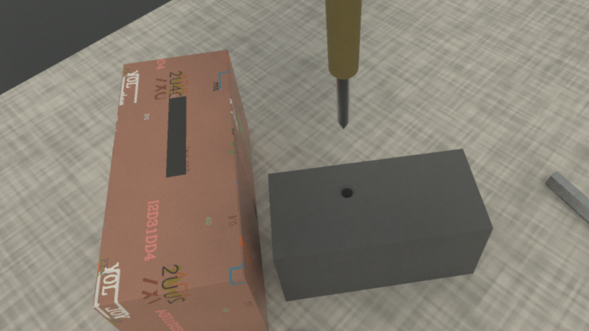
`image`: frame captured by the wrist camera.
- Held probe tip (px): (343, 128)
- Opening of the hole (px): (347, 191)
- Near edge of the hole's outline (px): (347, 196)
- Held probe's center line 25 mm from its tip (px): (343, 87)
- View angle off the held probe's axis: 28°
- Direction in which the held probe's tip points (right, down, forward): [0.00, 0.44, 0.90]
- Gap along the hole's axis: 33.6 mm
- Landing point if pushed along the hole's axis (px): (345, 184)
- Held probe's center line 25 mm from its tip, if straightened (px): (341, 73)
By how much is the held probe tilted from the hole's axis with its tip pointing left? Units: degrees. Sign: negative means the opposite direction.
1
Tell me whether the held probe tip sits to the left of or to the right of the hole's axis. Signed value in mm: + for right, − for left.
-0.5
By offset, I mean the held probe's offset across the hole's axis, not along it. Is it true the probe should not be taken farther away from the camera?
Yes
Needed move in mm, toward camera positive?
3.1 mm
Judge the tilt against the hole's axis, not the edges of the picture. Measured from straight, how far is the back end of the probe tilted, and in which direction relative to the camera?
13°, toward the camera
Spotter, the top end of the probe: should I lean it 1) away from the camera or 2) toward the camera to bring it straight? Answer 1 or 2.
1
